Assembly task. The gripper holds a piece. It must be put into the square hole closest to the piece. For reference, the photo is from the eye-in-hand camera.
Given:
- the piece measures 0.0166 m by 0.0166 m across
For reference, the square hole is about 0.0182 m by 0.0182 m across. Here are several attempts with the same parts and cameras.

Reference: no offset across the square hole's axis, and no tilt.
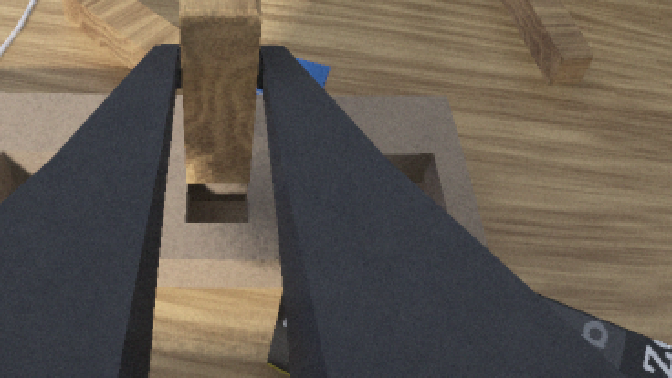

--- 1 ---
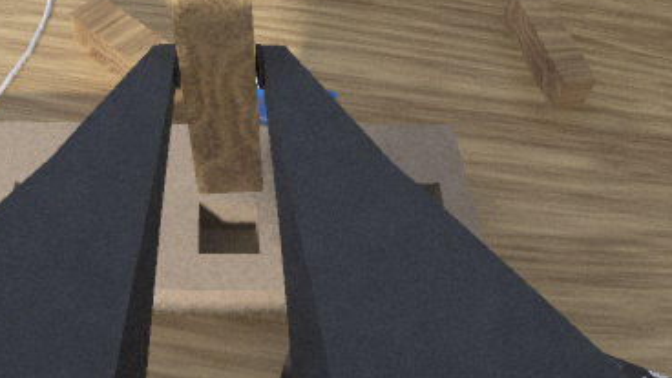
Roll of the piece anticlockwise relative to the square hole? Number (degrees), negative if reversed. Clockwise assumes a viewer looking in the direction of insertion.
0
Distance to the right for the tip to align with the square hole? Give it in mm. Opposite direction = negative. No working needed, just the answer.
0.0
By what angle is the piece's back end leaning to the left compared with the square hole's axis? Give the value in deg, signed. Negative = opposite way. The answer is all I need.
6
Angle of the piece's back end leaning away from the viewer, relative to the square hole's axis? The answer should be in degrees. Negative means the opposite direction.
8

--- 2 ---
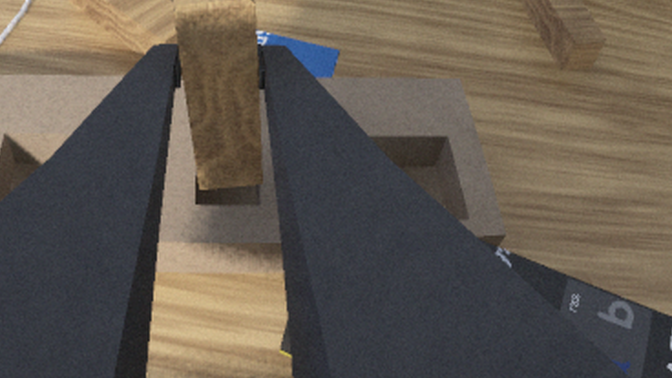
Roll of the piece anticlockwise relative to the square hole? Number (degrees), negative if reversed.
4
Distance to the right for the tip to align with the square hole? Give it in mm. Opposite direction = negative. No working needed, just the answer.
-0.3
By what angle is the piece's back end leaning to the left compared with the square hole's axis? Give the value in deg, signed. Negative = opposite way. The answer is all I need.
5
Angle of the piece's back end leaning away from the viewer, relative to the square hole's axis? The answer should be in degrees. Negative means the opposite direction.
3
